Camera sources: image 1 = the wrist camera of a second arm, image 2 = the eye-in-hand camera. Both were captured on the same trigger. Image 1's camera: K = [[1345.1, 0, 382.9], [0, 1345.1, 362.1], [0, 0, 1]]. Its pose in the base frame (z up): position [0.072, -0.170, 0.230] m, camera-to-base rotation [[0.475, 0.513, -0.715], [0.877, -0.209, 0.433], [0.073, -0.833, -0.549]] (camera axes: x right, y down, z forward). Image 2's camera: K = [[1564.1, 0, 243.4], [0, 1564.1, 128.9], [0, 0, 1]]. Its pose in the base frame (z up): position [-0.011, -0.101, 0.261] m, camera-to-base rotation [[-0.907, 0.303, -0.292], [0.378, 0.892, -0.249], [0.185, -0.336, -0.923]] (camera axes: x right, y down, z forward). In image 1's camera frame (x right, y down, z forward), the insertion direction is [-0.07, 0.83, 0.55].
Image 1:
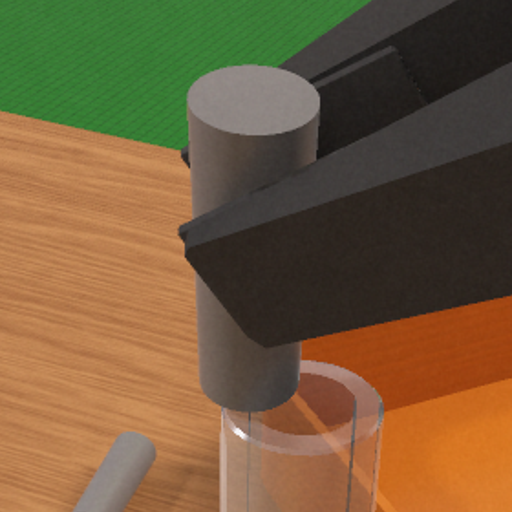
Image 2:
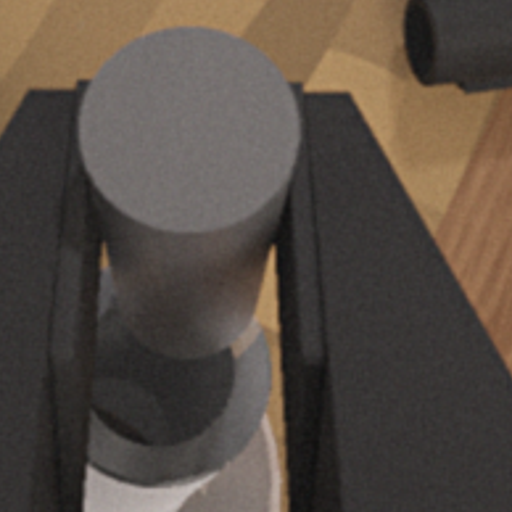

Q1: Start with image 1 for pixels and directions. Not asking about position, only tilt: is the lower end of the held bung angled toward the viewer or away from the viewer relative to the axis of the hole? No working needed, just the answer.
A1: Away
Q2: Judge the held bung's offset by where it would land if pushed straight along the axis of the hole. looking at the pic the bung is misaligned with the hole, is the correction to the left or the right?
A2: to the right
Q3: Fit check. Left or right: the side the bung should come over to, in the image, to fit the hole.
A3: Right
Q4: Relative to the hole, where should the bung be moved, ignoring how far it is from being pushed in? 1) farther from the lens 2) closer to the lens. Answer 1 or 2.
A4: 2
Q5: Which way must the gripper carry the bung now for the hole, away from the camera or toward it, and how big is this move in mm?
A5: Toward the camera, 1.6 mm.
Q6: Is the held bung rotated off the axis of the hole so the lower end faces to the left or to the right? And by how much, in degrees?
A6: 0.0°
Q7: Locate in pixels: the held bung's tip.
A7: [249, 377]
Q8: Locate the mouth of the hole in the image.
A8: [303, 403]
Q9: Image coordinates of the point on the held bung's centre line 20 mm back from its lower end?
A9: [251, 227]
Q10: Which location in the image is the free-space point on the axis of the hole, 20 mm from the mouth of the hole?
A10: [311, 238]
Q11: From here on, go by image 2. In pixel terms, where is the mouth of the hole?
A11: [158, 368]
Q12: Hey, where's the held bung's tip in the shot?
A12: [188, 287]
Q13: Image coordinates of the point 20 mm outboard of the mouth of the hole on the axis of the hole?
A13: [200, 306]
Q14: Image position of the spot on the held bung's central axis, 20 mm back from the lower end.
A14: [188, 206]
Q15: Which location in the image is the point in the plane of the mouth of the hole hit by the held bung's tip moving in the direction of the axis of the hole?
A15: [184, 294]
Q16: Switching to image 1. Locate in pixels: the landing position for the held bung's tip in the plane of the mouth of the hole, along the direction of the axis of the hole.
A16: [249, 393]
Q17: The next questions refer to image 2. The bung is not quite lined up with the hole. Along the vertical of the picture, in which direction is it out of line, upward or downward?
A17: Upward
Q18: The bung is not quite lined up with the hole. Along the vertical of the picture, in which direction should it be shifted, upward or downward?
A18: Downward
